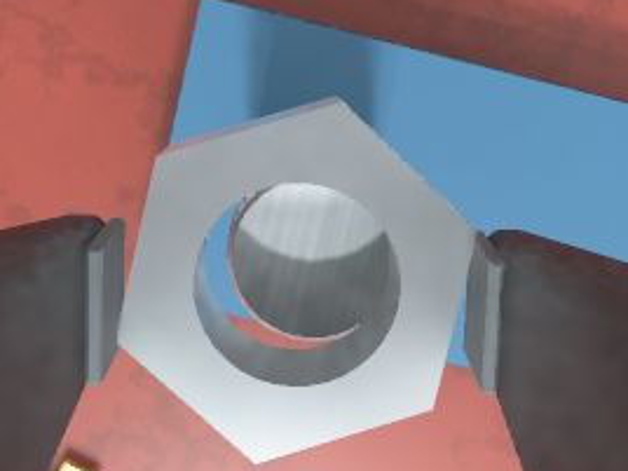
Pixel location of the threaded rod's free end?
[314, 258]
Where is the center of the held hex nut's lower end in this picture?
[297, 259]
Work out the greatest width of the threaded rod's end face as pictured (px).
164
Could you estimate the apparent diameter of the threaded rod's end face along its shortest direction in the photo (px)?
159
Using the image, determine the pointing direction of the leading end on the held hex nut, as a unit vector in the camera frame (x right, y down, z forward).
[-0.11, -0.15, 0.98]
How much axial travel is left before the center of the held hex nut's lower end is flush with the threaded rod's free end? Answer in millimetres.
Can't tell exactly when looking along the axis: roughly 0 to 15 mm. A side view would help.
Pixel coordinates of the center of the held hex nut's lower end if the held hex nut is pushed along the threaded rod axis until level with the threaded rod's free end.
[297, 258]
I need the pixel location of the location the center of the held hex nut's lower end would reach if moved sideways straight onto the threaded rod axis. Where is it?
[314, 259]
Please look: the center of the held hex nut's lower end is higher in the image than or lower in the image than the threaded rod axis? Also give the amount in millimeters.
0.1 mm higher
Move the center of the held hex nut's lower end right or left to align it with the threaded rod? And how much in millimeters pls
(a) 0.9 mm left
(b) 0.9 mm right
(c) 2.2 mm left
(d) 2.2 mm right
d
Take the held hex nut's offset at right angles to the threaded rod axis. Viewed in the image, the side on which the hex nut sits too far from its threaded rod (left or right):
Left
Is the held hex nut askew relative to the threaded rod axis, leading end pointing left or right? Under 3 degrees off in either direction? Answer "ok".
ok
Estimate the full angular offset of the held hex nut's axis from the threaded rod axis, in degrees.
2
